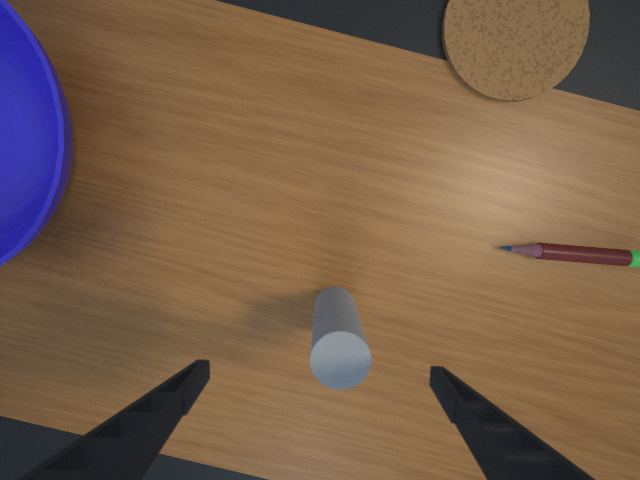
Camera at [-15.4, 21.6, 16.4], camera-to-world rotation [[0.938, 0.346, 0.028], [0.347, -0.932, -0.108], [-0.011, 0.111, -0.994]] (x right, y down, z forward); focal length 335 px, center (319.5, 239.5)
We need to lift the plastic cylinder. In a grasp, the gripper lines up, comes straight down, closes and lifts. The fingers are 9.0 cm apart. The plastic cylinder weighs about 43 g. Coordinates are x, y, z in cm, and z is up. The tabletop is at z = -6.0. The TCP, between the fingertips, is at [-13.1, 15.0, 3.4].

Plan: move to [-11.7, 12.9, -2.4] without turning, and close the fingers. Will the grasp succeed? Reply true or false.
false

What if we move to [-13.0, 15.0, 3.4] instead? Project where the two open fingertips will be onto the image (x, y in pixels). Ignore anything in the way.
[213, 370] and [433, 376]

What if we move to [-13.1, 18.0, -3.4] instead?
[263, 270] and [412, 274]

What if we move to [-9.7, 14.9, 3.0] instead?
[286, 394] and [499, 400]

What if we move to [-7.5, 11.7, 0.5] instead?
[312, 436] and [489, 442]
